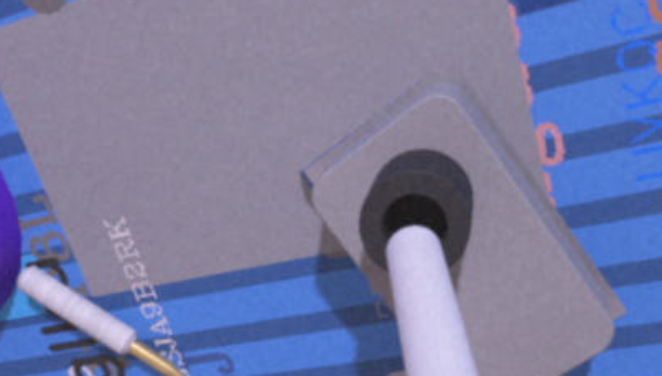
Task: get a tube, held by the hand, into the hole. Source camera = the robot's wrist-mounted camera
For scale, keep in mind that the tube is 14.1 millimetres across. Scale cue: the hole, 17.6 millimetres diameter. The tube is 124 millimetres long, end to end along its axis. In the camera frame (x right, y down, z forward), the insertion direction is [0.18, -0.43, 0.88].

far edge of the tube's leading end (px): (406, 276)
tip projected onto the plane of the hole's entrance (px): (417, 239)

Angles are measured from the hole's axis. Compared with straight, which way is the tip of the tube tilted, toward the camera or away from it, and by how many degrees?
Toward the camera, 4°
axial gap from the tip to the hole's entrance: 11.0 mm

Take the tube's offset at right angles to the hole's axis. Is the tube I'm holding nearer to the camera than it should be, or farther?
It's farther than it should be.
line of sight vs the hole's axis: 17°
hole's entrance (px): (414, 226)
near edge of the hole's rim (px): (422, 194)
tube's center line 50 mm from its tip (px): (435, 348)
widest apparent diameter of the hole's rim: 66 px
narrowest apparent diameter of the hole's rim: 64 px
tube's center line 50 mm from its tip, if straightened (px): (394, 324)

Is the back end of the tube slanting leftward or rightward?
It slants rightward.

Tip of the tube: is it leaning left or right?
Left.
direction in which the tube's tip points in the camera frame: [0.00, -0.53, 0.85]
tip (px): (413, 251)
